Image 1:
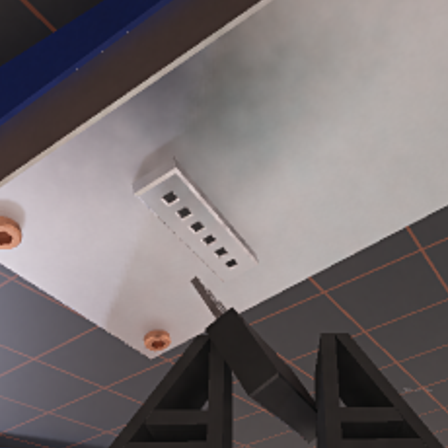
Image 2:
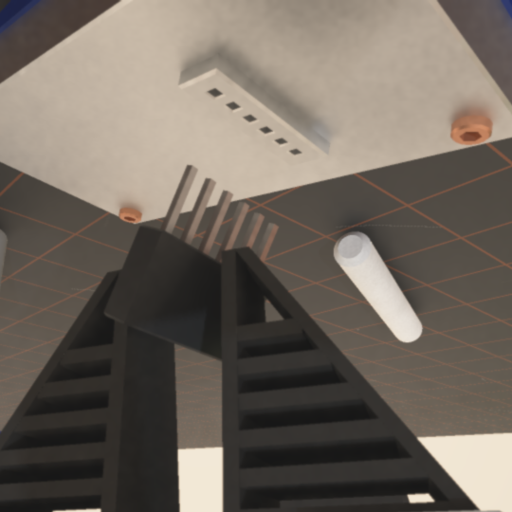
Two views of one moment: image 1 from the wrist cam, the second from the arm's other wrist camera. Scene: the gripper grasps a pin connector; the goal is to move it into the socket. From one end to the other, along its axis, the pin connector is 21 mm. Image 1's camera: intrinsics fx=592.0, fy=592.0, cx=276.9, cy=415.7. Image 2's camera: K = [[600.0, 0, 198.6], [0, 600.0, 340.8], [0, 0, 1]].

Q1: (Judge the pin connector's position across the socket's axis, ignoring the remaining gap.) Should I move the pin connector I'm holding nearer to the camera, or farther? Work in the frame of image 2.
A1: I should move it farther.
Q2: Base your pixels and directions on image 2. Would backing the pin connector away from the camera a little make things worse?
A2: No
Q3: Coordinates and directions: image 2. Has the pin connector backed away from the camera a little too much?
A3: No
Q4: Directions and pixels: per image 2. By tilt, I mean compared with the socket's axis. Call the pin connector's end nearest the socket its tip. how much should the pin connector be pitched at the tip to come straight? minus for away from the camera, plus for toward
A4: -9°
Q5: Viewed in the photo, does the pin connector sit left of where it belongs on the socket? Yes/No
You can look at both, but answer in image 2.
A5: Yes
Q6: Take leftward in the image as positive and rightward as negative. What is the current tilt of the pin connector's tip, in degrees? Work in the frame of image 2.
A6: -14°
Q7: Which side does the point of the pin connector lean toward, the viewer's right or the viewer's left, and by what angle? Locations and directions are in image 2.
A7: The viewer's right, 14°
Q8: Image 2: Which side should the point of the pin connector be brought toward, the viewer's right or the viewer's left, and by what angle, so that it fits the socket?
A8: The viewer's left, 14°
